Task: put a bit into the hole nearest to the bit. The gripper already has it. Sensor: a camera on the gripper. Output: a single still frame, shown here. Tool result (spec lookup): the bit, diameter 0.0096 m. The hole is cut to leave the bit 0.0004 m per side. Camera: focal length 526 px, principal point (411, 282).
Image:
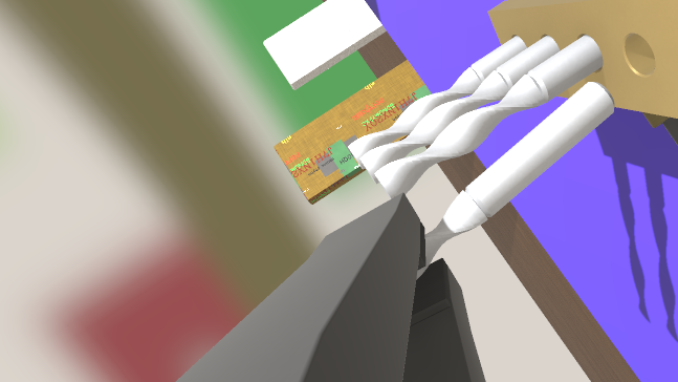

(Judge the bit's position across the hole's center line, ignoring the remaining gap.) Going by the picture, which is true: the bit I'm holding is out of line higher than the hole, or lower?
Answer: lower

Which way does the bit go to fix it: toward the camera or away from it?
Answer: Toward the camera, 1.3 mm.

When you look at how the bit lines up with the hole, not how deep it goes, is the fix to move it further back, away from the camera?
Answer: No

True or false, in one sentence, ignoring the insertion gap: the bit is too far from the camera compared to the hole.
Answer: True, it is too far from the camera.

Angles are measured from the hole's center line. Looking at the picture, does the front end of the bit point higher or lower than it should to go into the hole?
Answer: higher

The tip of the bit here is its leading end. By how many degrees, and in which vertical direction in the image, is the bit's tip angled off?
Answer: 8° up

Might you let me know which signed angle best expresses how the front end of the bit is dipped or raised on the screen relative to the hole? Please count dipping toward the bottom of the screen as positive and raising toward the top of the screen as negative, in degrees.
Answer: -8°

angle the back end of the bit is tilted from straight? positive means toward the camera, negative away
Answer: -4°
